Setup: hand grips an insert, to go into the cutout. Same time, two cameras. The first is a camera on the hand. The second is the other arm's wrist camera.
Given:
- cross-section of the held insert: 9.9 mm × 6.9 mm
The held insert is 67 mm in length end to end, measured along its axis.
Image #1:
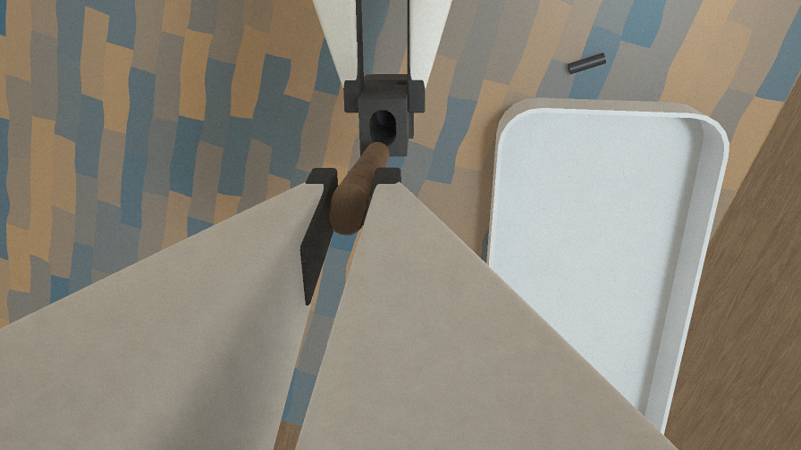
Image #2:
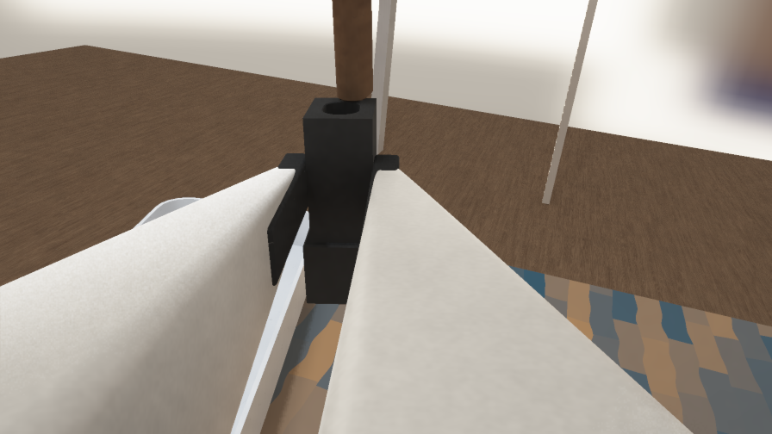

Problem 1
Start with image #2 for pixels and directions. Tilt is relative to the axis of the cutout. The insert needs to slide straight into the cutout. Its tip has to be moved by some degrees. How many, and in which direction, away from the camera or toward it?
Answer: 7 degrees, toward the camera.

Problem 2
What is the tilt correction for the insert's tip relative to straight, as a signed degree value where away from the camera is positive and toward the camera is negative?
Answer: -7°

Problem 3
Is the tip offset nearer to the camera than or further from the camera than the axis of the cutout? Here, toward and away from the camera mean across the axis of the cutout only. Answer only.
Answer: further

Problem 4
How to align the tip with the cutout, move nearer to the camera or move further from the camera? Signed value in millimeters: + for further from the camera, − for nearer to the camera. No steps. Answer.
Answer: -8.5

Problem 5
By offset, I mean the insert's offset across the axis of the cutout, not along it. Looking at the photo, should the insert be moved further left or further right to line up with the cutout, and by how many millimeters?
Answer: Further left, 3.0 mm

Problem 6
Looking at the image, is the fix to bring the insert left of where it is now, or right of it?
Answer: The fix is to bring it left.

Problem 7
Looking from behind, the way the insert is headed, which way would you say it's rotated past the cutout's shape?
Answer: Clockwise.

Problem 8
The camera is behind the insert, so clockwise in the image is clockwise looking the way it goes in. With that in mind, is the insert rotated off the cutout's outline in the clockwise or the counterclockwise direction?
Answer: It's rotated off in the clockwise direction.

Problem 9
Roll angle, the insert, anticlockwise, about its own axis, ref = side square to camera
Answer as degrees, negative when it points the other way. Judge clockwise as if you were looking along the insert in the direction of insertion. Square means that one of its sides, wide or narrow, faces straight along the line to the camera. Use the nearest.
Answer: -23

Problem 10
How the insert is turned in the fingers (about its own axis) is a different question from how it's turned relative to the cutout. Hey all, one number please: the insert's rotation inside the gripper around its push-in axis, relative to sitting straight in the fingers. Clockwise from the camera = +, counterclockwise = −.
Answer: 18°

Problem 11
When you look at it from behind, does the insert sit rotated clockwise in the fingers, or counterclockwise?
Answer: clockwise
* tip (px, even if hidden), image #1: x=376, y=158
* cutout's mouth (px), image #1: x=382, y=128
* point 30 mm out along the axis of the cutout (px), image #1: x=374, y=155
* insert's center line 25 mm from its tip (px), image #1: x=368, y=172
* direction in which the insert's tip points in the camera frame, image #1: [0.04, -0.25, 0.97]
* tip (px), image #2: x=355, y=94
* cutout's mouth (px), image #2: x=341, y=107
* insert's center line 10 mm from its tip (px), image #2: x=353, y=49
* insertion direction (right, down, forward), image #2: [0.00, 0.90, 0.43]
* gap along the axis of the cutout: 0.7 mm
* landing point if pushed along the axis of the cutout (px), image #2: x=355, y=97
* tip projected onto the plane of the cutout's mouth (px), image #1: x=376, y=157

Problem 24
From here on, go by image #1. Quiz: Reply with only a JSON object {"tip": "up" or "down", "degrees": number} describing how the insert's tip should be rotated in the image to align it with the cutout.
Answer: {"tip": "up", "degrees": 7}
